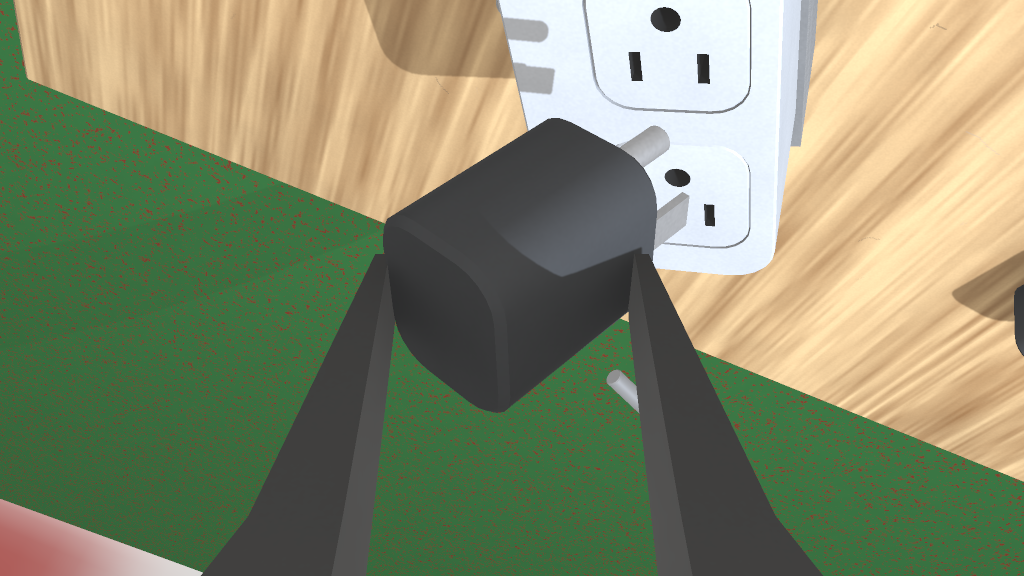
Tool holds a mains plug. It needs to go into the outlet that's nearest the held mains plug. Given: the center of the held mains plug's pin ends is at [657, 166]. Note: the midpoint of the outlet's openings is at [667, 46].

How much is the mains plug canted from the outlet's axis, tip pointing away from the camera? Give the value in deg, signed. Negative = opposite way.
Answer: 5

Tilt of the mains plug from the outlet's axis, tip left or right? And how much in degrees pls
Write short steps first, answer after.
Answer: Tip at [657, 166]
30 mm back along its center line: [531, 256]
If it were straight, that would be at [621, 312]
The difference has a component of 101.3 px left
At about 6.71 px/mm, that's 101.3 / 6.71 = 15.1 mm
Its tail end leans asin(15.1 / 30) = 30° that way, so its tip points right
So: Right, 30°

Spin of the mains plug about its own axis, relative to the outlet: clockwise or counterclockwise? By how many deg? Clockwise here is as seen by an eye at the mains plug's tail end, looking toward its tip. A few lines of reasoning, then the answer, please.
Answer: Across its tip, its midline runs from [624, 149] to [692, 185]
Matched to the outlet, that would run from [624, 151] to [692, 182]
So it's rolled about 4° clockwise
So: Clockwise, 4°

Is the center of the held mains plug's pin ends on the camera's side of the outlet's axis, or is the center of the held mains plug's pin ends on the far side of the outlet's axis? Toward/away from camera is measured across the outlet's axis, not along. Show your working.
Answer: Tip at [657, 166], outlet at [667, 46]
Gap along the axis ≈ 30.3 mm
Pushed straight in, it lands at [687, 47]
Its miss has a component of 3.0 px towards the camera
Scale that way ≈ 4.33 px/mm
Offset = 3.0 / 4.33 = 0.7 mm
So: Camera's side
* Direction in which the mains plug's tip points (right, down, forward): [0.70, -0.51, 0.49]
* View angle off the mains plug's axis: 50°
